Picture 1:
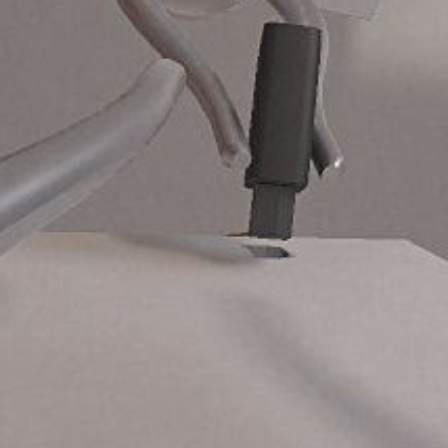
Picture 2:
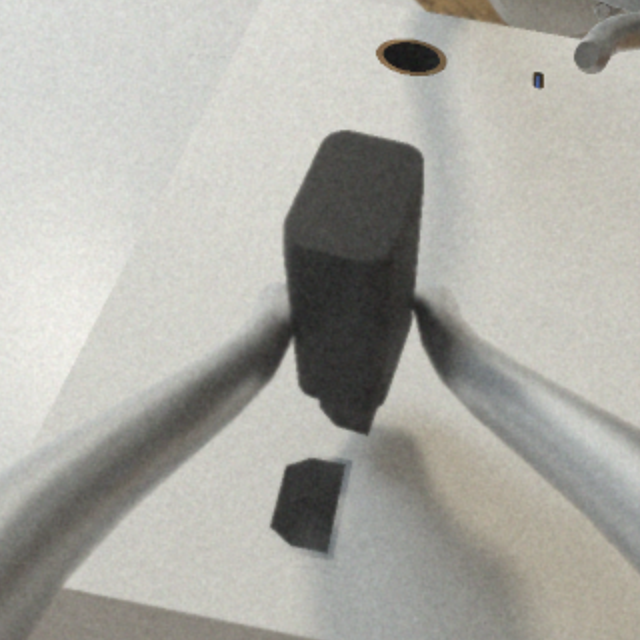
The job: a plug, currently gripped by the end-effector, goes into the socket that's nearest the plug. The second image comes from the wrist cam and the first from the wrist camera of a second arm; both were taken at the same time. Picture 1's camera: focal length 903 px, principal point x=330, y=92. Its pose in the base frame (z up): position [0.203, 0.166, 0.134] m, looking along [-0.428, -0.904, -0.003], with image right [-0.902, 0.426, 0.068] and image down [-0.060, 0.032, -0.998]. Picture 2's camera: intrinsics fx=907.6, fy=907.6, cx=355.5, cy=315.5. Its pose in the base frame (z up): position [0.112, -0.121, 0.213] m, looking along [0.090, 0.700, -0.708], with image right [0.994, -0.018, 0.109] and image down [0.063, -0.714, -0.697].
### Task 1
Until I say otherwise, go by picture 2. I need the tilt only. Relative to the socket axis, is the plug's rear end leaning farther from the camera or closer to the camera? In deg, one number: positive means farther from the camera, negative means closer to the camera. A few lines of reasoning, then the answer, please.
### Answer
Tip at x=356, y=387
30 mm back along its center line: x=355, y=279
If it were straight, that would be at x=379, y=251
The difference has a component of 27.8 px closer to the camera
At about 4.78 px/mm, that's 27.8 / 4.78 = 5.8 mm
Its rear end leans asin(5.8 / 30) = 11° that way, so its tip points farther from the camera
So: -11
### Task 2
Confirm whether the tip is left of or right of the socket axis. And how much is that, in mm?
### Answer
5.1 mm right
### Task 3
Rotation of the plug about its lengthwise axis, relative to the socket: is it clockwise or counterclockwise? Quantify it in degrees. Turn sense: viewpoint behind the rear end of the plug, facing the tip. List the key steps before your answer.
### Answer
Across its tip, its midline runs from x=330, y=379 to x=382, y=394
Matched to the socket, that would run from x=329, y=383 to x=383, y=391
So it's rolled about 8° clockwise
So: 8 deg clockwise
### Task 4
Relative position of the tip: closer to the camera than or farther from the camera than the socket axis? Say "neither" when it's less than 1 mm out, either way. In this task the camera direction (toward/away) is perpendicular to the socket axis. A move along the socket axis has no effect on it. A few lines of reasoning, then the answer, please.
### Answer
Picture 2: tip at x=356, y=387, socket at x=307, y=501
Picture 1: tip at x=269, y=237, socket at x=268, y=251
Let g be the gap along the axis, d the offset away from picture 2's camera, and s the offset to the right in picture 2
s ≈ 5.1 mm
In picture 2 it looks 19.3 mm out along the axis: 0.55 g + 0.84 d - 0.03 s = 19.3
In picture 1 it looks 3.1 mm out along the axis: 0.98 g - 0.17 d - 0.05 s = 3.1
Solving: g = 6.7 mm, d = 18.8 mm
So: farther
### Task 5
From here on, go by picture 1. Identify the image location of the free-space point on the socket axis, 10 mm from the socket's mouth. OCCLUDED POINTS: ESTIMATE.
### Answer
x=270, y=211
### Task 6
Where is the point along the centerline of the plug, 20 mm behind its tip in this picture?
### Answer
x=278, y=150
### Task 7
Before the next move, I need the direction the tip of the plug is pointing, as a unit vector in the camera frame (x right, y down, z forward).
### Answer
[-0.09, 0.97, -0.21]
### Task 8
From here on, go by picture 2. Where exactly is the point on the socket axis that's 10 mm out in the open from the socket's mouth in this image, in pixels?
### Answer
x=312, y=464
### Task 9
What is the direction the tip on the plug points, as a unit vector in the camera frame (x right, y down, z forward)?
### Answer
[0.00, 0.56, 0.83]
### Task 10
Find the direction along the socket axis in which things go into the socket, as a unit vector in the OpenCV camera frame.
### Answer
[-0.11, 0.70, 0.71]
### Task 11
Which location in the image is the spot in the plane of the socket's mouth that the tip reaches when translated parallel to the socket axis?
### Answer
x=352, y=412
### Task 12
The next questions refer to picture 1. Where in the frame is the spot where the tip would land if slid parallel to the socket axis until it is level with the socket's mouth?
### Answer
x=267, y=267
